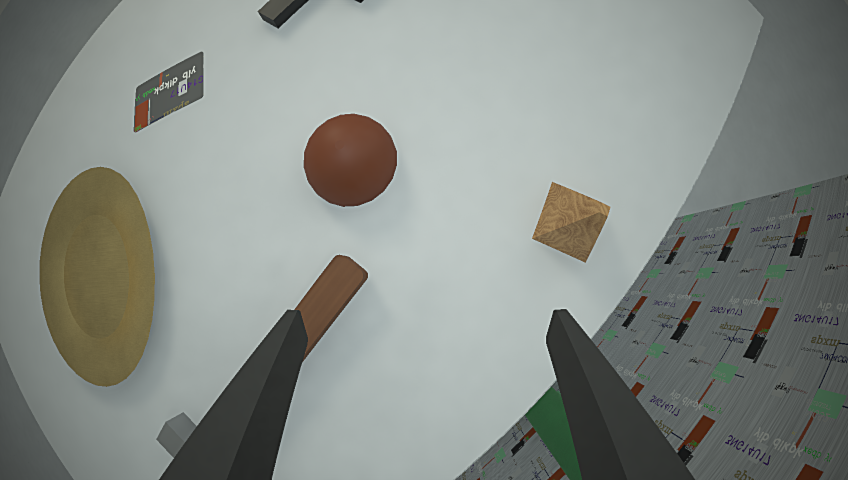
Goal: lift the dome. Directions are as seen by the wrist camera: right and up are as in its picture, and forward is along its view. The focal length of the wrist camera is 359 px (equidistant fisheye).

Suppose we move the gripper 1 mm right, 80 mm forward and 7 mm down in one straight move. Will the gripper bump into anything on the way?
No.
